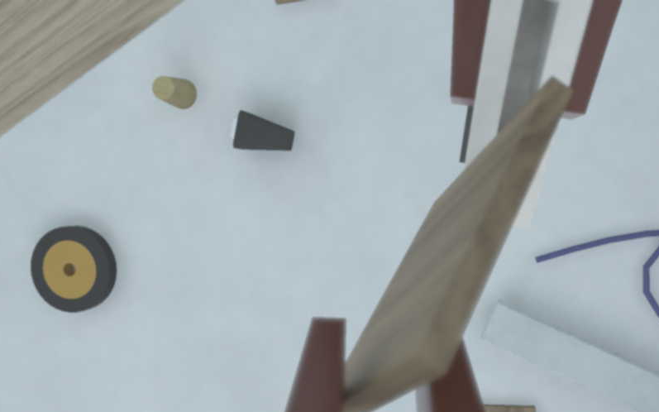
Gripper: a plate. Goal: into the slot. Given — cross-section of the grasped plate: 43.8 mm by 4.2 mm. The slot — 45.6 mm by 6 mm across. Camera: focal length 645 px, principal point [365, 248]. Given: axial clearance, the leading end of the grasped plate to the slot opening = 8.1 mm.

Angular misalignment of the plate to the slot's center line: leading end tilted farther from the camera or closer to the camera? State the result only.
closer

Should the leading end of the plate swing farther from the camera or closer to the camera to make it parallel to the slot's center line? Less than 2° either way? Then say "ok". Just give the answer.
farther

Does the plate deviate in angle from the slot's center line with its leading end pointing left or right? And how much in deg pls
15° right

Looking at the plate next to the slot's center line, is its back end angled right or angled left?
left

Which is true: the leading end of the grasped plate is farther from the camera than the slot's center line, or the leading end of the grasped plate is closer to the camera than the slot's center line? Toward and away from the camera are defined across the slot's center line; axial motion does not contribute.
farther

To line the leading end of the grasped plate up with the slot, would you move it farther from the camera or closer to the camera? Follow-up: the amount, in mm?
3.3 mm closer

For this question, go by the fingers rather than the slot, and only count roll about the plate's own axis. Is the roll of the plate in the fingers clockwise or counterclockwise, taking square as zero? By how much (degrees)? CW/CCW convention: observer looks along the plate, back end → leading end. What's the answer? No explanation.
20° clockwise

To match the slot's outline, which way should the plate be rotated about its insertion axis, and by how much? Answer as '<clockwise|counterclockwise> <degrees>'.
counterclockwise 24

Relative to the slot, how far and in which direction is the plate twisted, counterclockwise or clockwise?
It's twisted 24° clockwise.

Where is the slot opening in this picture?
[516, 116]

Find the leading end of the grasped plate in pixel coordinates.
[493, 154]

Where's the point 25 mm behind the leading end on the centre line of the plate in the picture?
[442, 253]

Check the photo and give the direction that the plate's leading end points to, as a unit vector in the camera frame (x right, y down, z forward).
[0.44, -0.73, 0.52]

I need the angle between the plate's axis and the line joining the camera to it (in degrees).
46

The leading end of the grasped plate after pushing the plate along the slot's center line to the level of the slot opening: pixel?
[496, 129]
